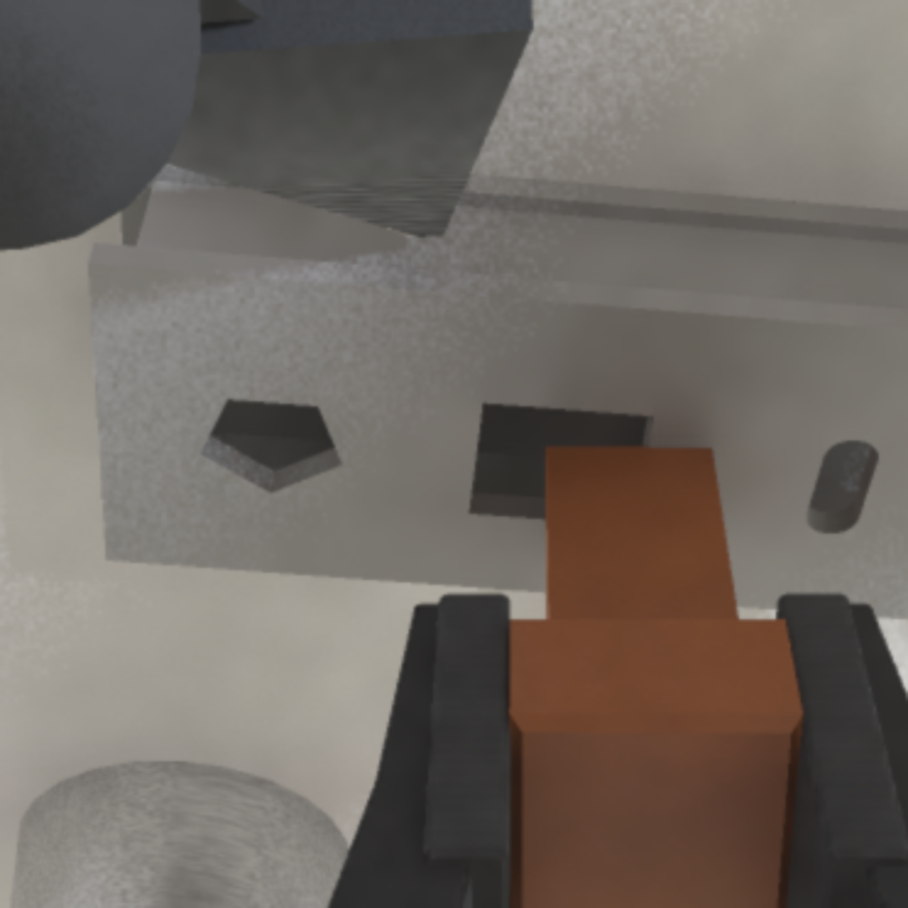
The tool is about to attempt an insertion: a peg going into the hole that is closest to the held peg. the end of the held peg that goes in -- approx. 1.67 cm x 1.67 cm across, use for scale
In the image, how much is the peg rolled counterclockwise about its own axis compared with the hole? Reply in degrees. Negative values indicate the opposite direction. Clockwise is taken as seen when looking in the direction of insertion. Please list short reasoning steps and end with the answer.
Across its tip, its midline runs from (545, 513) to (708, 514)
Matched to the hole, that would run from (546, 507) to (708, 520)
So it's rolled about 6° counterclockwise
So: 6
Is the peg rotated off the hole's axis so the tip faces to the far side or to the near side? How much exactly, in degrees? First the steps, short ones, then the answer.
Tip at (627, 514)
30 mm back along its center line: (645, 739)
If it were straight, that would be at (639, 787)
The difference has a component of 40.6 px to the near side
At about 6.42 px/mm, that's 40.6 / 6.42 = 6.3 mm
Its tail end leans asin(6.3 / 30) = 12° that way, so its tip points to the far side
So: 12° to the far side
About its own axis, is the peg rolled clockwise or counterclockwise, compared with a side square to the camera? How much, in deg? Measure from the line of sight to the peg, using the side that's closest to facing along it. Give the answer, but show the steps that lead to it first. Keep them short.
Across its tip, its midline runs from (545, 513) to (708, 514)
Square to the camera, that would run from (546, 519) to (708, 508)
So it's rolled about 5° clockwise
So: 5° clockwise
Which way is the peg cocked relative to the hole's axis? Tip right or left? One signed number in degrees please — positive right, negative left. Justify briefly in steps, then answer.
Tip at (627, 514)
30 mm back along its center line: (645, 739)
If it were straight, that would be at (639, 787)
The difference has a component of 6.4 px right
At about 11.39 px/mm, that's 6.4 / 11.39 = 0.6 mm
Its tail end leans asin(0.6 / 30) = 1° that way, so its tip points left
So: -1
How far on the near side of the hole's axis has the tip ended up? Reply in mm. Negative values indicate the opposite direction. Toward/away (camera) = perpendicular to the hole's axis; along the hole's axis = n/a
-5.1
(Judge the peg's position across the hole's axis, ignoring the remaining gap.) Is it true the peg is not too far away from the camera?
No
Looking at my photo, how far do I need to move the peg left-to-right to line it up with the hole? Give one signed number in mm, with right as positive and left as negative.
-6.8 mm
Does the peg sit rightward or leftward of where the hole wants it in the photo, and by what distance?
Rightward, 6.8 mm
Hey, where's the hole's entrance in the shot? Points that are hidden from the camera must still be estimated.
(559, 466)
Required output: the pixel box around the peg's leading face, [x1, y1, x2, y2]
[545, 447, 712, 578]
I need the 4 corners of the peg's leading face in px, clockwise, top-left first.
(546, 447), (712, 447), (705, 578), (545, 578)
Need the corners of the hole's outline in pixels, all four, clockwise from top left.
(482, 402), (654, 416), (630, 526), (468, 513)
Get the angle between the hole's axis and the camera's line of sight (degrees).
50
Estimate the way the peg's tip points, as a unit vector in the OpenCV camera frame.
[0.00, -0.40, 0.92]
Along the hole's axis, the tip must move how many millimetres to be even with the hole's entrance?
2.0 mm
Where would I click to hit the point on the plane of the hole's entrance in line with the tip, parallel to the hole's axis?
(626, 498)
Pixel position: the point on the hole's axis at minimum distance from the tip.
(559, 482)
